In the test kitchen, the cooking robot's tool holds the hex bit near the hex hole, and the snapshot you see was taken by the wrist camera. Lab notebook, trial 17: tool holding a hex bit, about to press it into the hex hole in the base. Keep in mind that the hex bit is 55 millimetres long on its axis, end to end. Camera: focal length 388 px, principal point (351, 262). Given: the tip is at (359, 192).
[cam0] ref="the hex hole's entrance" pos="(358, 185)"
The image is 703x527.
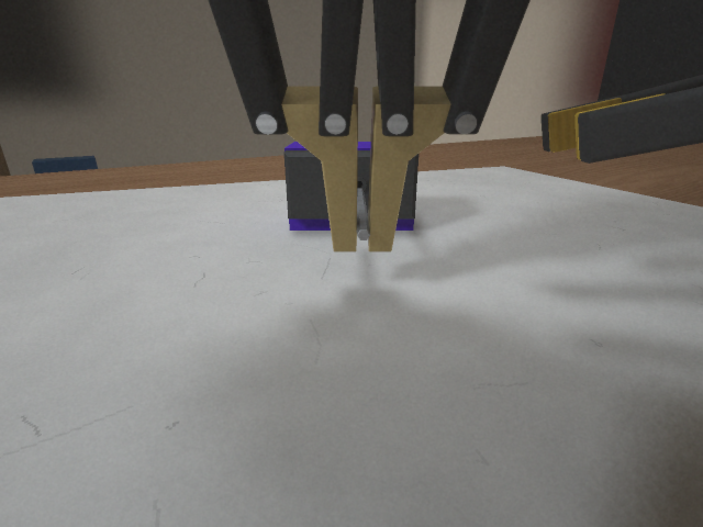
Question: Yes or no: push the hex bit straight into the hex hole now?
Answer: Yes. It's lined up and straight, so push it straight in.

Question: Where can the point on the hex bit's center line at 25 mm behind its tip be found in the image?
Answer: (360, 207)

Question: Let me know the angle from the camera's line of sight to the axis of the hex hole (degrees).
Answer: 11°

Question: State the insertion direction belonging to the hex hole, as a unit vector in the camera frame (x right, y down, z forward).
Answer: [0.00, -0.38, 0.93]

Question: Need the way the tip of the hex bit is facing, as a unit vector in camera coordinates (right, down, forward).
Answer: [0.00, -0.38, 0.93]

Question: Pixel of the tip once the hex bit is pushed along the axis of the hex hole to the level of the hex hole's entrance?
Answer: (358, 184)

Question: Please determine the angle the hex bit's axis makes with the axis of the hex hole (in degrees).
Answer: 0°
